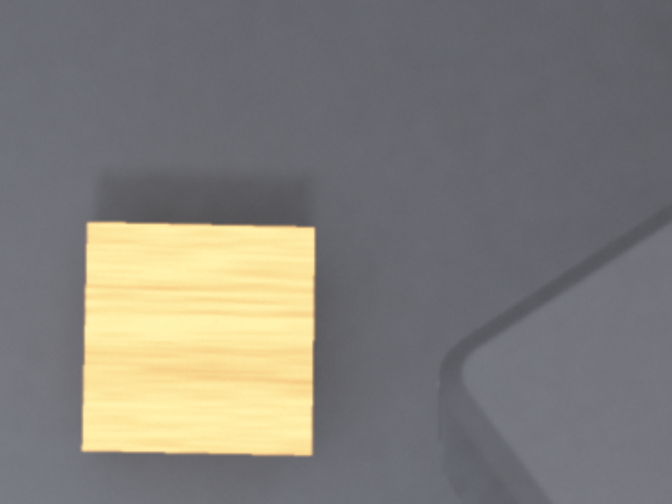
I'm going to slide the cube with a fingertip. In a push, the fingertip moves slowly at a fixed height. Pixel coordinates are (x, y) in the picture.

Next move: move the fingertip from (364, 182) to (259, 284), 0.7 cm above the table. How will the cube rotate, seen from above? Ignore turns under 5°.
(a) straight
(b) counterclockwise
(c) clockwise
a
